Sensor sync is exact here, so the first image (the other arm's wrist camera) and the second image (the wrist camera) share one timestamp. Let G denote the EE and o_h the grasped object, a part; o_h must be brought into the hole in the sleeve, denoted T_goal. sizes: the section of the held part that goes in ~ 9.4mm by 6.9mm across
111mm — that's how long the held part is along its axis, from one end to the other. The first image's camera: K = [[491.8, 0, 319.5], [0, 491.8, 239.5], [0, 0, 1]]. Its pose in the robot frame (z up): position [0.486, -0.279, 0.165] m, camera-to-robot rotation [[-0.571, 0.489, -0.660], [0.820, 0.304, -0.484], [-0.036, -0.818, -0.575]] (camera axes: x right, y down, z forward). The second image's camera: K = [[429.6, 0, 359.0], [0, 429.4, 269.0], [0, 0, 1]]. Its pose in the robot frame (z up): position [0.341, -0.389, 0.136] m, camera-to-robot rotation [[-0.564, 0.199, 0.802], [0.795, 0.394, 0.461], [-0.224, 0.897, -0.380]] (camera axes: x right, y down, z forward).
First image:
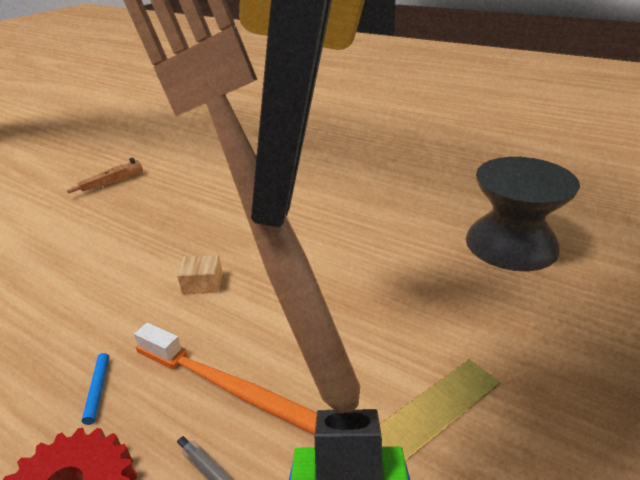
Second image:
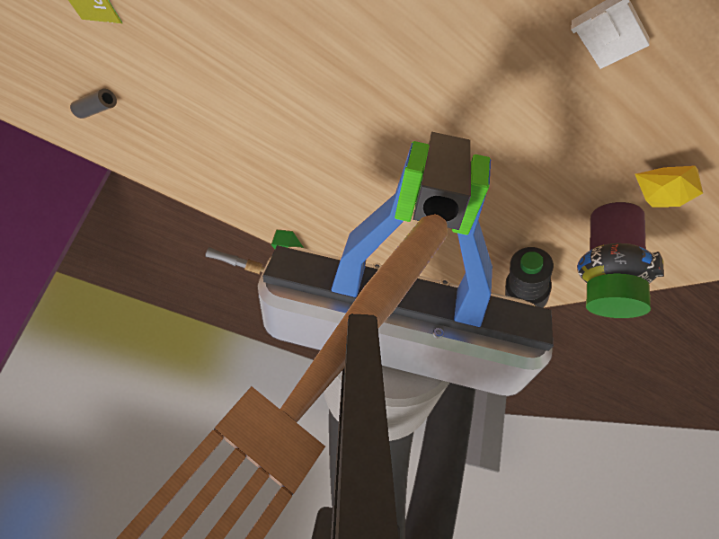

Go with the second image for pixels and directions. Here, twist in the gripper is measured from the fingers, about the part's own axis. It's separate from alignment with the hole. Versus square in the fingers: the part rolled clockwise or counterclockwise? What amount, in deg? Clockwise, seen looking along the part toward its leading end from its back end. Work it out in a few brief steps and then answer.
Across its leading end, its midline runs from (430, 216) to (446, 227)
Square in the fingers, that would run from (430, 218) to (446, 225)
So it's rolled about 14° clockwise
So: 14° clockwise
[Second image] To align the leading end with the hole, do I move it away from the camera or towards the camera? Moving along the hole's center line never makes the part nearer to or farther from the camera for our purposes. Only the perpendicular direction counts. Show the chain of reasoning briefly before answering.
The second image: leading end at (438, 221), hole at (440, 208)
The first image: leading end at (347, 406), hole at (347, 420)
Let g be the gap along the axis, d the offset away from the second image's camera, and s the offset to the right in the second image
s ≈ -0.3 mm
In the second image it looks 3.9 mm out along the axis: 0.49 g + 0.87 d = 3.9
In the first image it looks 3.1 mm out along the axis: 0.89 g - 0.45 d + 0.08 s = 3.1
Solving: g = 4.5 mm, d = 2.0 mm
So: towards
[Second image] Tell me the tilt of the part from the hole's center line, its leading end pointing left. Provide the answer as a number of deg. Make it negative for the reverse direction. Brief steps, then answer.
Leading end at (438, 221)
50 mm back along its center line: (349, 337)
If it were straight, that would be at (425, 345)
The difference has a component of 79.2 px left
At about 4.58 px/mm, that's 79.2 / 4.58 = 17.3 mm
Its back end leans asin(17.3 / 50) = 20° that way, so its leading end points right
So: -20
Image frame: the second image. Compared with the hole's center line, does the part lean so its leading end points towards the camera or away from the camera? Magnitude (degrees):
5° towards
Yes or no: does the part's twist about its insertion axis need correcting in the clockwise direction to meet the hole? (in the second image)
No
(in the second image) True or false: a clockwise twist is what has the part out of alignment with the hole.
True
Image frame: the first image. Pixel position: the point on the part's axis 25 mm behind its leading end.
(306, 311)
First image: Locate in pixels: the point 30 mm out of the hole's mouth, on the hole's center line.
(343, 294)
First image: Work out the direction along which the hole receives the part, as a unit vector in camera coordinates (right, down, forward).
[0.03, 0.99, 0.12]
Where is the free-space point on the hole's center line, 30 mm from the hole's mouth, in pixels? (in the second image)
(434, 268)
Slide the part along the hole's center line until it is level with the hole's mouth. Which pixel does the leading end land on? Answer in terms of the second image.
(439, 214)
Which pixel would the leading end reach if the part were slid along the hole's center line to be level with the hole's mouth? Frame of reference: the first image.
(347, 425)
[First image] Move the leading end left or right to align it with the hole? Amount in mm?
0.1 mm left
